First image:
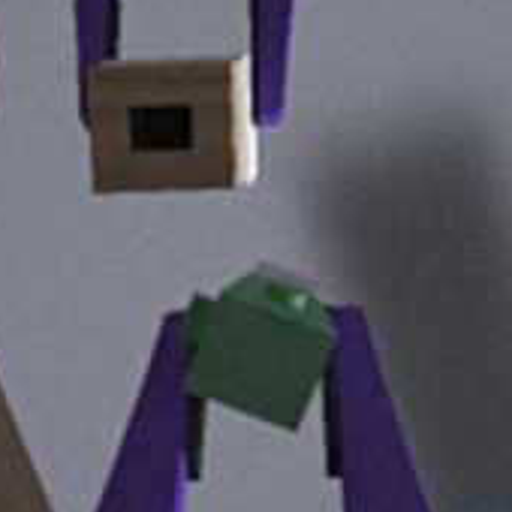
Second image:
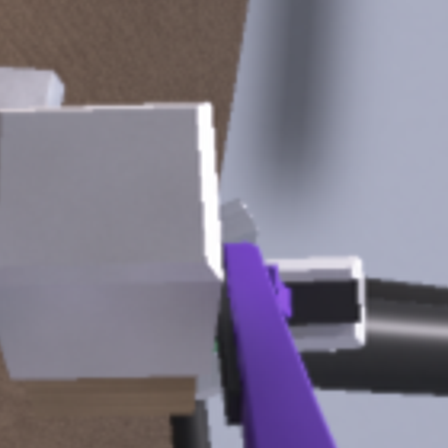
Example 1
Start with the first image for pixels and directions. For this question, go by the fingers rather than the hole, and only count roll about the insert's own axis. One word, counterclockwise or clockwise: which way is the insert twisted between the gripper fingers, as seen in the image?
clockwise
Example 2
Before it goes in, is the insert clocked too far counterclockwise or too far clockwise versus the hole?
clockwise
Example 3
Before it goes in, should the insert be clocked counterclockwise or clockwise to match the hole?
counterclockwise
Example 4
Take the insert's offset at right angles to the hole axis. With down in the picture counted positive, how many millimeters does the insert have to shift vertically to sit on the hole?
-26 mm
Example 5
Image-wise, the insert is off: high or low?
Low
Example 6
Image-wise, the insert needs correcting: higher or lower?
Higher
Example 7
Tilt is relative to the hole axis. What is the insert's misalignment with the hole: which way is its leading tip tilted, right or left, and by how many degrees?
Right, 3 degrees
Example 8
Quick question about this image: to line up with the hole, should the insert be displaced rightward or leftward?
It should be displaced leftward.
